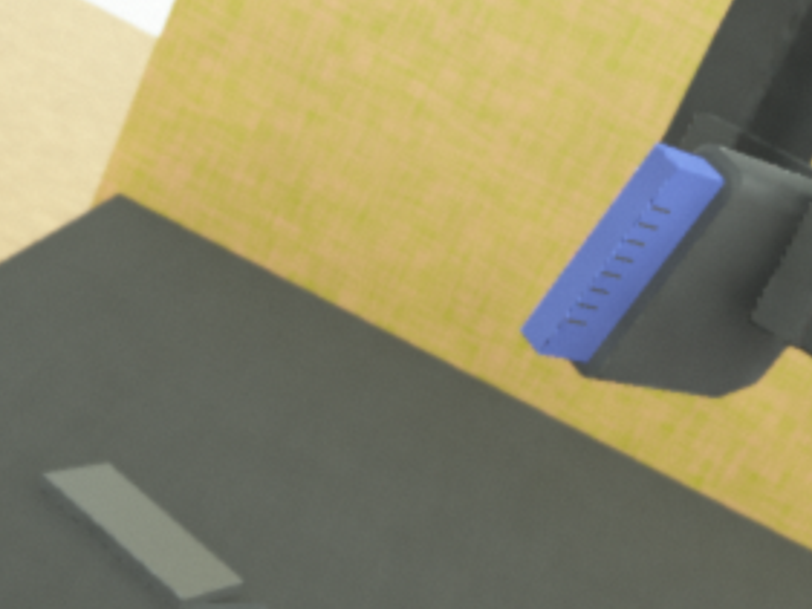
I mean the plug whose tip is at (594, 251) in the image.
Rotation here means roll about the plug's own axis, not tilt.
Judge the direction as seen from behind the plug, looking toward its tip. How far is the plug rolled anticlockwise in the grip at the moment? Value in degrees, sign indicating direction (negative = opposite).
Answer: 14.6

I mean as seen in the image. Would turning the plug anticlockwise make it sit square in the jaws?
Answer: Yes

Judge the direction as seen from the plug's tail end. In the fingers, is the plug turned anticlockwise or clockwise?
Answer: Anticlockwise

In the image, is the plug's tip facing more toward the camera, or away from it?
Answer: Toward

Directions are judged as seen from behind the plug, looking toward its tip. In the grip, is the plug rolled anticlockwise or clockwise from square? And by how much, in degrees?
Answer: 14.6° anticlockwise
